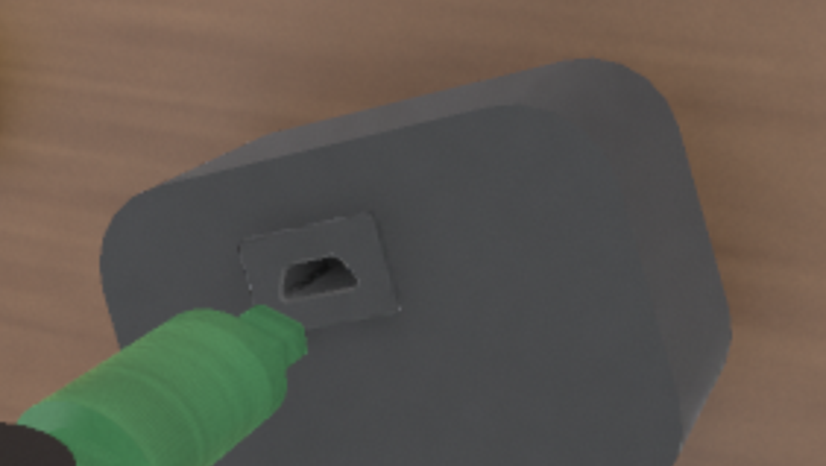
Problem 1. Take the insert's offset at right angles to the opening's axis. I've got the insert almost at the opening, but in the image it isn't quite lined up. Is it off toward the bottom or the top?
bottom

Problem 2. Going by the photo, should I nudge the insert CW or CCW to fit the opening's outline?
Nudge it 36.6° CCW.

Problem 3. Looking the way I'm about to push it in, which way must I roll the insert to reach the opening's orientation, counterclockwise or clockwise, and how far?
Counterclockwise, 36.6°.

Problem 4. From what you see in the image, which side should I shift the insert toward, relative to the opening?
The right

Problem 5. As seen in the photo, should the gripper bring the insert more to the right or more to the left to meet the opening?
It should bring it more to the right.
